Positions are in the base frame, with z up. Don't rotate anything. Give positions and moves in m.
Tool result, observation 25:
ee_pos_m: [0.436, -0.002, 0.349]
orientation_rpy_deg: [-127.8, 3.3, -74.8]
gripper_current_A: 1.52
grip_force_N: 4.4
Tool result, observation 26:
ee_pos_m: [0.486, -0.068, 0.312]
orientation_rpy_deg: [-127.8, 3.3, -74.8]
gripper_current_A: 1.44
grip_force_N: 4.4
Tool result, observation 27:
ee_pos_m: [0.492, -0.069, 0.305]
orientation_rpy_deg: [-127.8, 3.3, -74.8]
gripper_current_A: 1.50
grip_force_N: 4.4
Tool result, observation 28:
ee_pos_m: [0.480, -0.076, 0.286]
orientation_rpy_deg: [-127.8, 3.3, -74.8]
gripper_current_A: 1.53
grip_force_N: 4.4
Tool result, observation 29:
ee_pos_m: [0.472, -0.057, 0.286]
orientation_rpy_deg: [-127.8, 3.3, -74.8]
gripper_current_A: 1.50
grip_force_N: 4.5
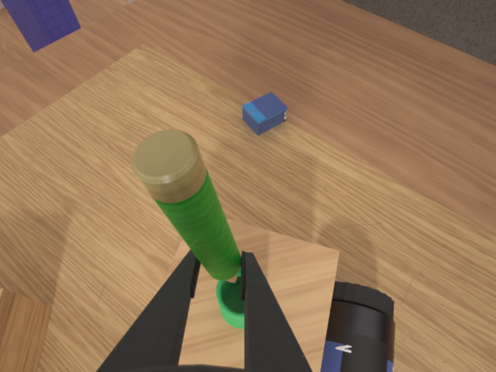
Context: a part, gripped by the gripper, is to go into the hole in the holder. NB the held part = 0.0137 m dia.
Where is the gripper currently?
[0.472, -0.057, 0.286]
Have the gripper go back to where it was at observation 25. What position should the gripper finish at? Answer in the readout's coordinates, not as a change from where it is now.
[0.436, -0.002, 0.349]
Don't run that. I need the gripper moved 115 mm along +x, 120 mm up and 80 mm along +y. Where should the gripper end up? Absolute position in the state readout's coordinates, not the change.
[0.587, 0.023, 0.406]
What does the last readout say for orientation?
[-127.8, 3.3, -74.8]
